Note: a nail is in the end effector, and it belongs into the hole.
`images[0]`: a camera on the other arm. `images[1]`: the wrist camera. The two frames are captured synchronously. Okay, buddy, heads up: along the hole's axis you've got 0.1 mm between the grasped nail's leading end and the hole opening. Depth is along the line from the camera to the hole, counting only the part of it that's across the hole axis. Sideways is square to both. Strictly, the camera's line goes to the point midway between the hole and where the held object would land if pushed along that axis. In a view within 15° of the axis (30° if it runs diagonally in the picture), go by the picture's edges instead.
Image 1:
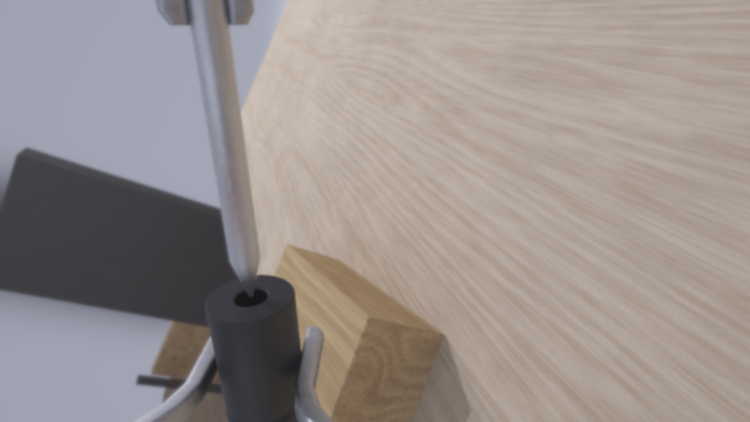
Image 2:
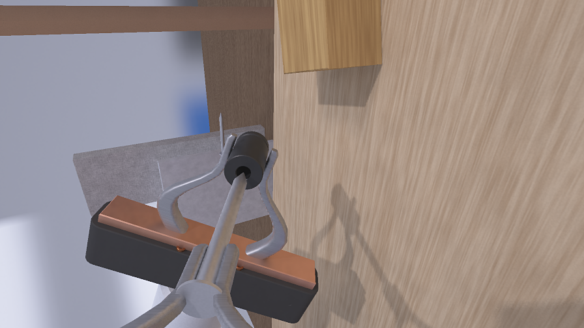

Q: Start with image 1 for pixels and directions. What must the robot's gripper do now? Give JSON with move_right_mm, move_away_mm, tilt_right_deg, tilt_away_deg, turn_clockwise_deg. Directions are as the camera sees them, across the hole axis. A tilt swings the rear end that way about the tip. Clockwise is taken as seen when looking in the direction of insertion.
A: {"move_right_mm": 0.0, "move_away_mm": 0.0, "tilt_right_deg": 0, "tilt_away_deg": 0, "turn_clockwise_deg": 0}
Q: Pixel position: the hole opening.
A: (250,296)
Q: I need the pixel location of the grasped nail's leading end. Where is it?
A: (250,295)
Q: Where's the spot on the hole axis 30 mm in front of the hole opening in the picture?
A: (229,156)
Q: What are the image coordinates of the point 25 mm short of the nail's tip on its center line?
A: (233,181)
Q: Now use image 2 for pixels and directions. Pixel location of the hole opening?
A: (243,173)
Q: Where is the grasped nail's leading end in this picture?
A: (243,173)
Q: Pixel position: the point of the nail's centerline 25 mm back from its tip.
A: (233,202)
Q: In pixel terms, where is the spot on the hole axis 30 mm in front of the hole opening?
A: (230,209)
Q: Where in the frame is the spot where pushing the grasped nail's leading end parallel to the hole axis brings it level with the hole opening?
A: (243,173)
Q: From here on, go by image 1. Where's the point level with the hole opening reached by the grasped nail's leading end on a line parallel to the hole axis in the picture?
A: (250,296)
